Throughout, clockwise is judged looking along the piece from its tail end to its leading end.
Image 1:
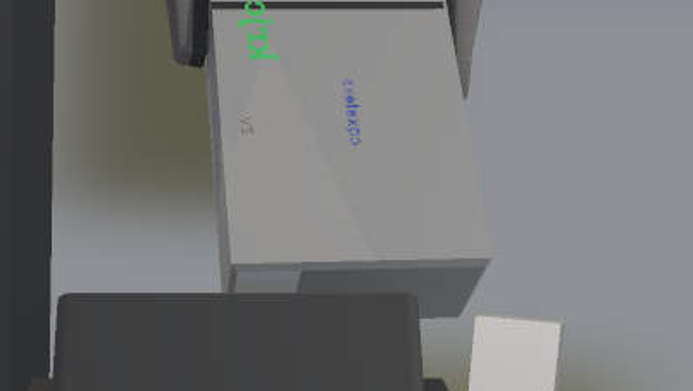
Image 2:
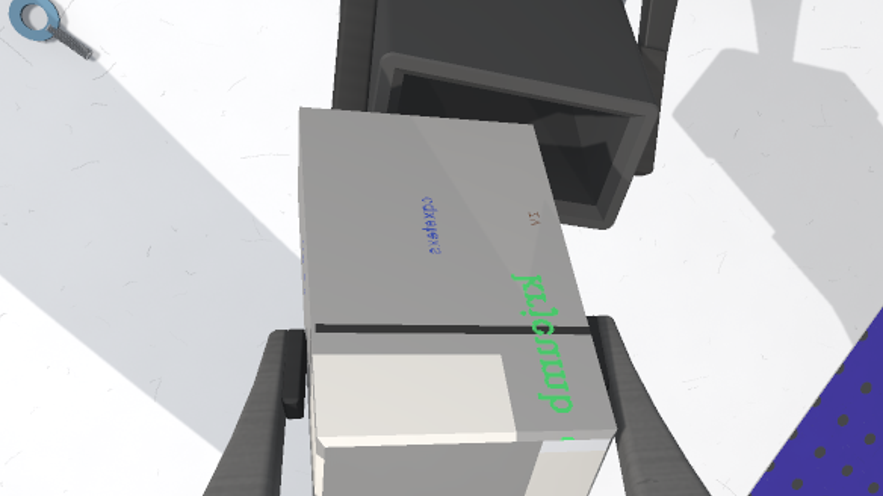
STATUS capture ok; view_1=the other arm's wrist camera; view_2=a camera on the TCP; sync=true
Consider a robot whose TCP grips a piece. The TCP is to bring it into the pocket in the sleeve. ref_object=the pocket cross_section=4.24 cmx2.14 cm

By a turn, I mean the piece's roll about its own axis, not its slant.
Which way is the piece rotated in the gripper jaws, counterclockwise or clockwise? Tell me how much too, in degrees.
clockwise, 9°

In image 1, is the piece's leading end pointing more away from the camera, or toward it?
toward

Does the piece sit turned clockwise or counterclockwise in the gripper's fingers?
clockwise
